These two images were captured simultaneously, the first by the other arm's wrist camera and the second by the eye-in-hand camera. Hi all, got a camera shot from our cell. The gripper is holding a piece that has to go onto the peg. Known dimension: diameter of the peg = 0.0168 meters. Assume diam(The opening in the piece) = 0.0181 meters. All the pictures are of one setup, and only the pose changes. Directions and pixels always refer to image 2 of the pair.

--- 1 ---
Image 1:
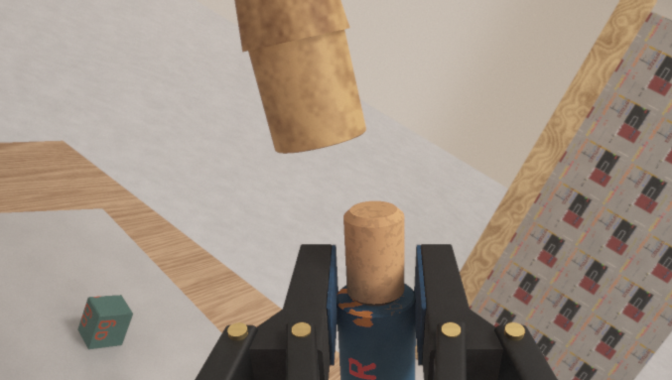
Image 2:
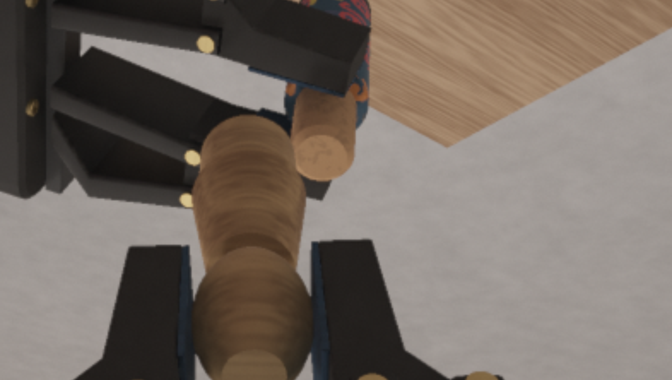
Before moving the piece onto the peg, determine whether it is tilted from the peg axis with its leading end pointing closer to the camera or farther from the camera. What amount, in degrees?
11° farther
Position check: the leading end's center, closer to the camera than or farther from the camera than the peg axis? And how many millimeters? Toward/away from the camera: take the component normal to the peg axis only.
12.2 mm closer
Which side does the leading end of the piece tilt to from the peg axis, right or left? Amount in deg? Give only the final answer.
5° left
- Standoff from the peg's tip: 24.5 mm

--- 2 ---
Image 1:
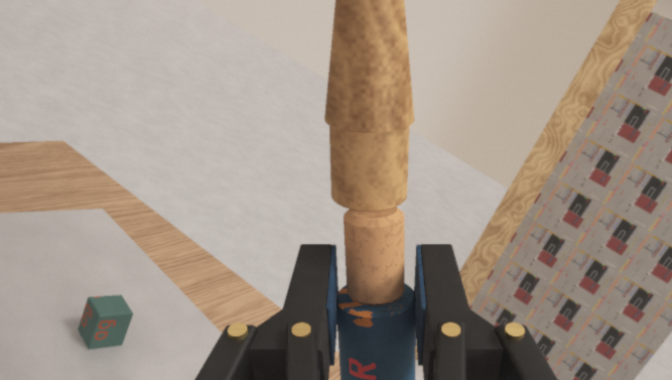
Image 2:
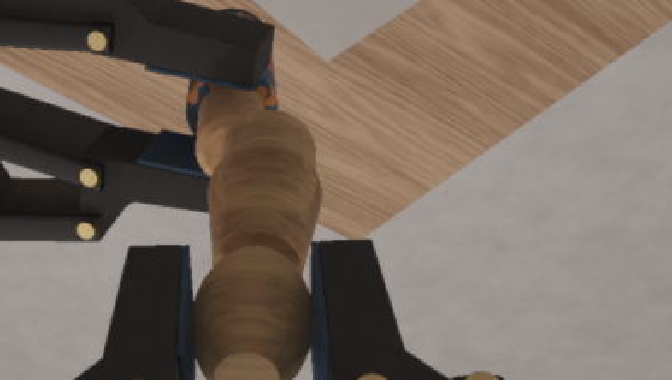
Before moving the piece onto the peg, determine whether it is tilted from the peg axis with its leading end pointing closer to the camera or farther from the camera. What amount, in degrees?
1° closer
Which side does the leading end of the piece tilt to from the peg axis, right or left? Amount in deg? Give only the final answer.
4° right
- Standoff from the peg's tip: 0.9 mm

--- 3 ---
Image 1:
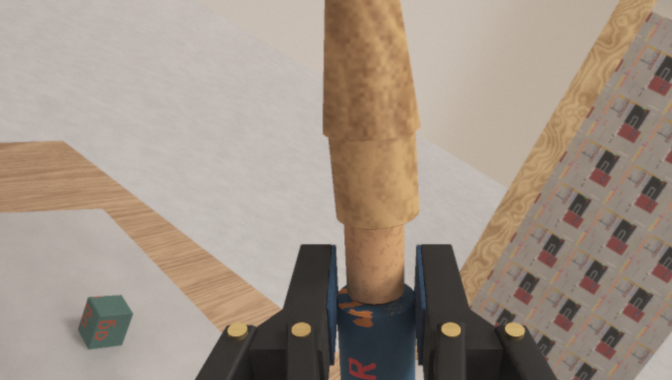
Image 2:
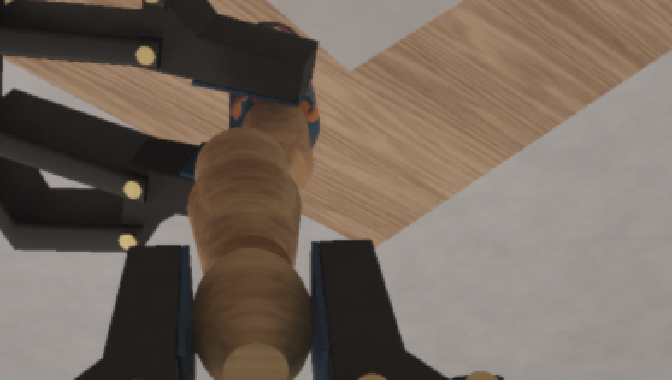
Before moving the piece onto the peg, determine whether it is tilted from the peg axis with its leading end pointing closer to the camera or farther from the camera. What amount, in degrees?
3° farther
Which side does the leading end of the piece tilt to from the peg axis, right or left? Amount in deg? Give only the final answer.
1° left
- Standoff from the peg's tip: 2.1 mm

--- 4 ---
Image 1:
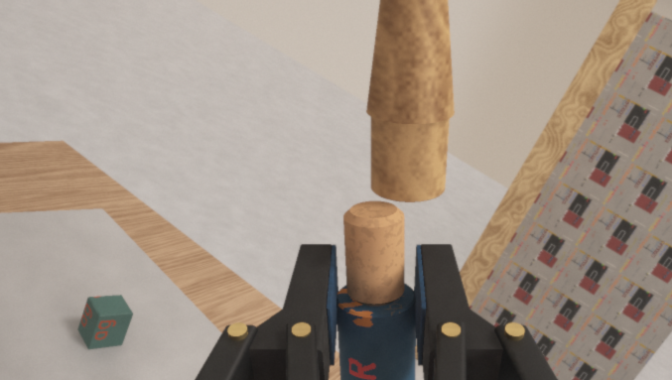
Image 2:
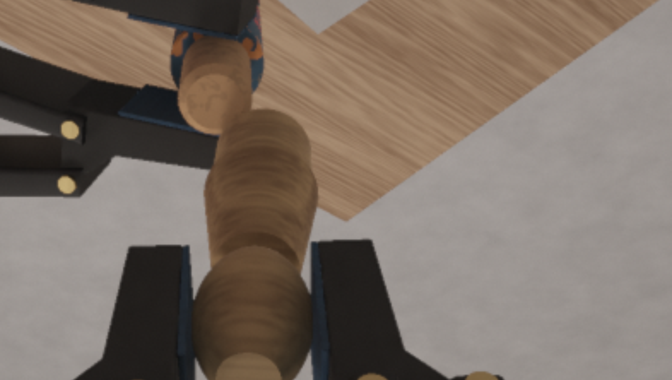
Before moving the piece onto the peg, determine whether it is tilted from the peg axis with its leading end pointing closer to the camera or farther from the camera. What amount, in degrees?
1° closer
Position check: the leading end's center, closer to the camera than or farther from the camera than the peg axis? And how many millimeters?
11.7 mm farther
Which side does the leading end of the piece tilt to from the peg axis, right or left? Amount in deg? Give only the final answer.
3° right
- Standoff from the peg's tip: 1.6 mm
